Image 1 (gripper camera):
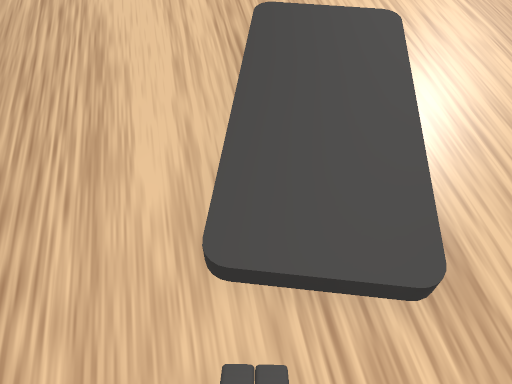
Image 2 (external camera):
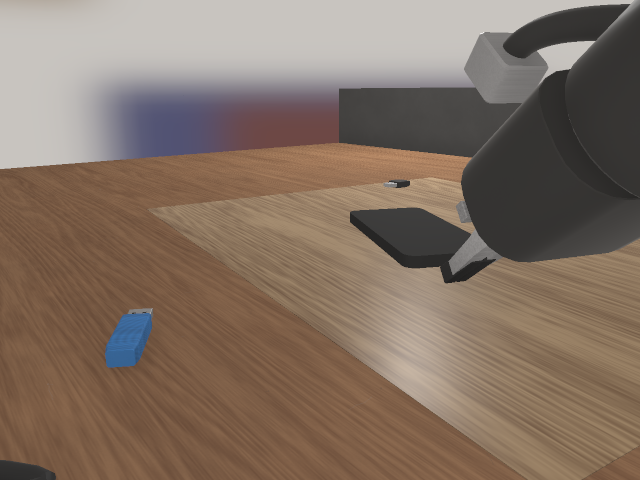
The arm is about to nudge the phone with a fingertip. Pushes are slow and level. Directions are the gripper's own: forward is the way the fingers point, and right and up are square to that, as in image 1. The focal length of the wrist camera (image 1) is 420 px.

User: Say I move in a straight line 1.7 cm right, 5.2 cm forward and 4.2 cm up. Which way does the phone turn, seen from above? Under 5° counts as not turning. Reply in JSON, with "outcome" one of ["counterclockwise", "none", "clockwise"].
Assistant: {"outcome": "none"}
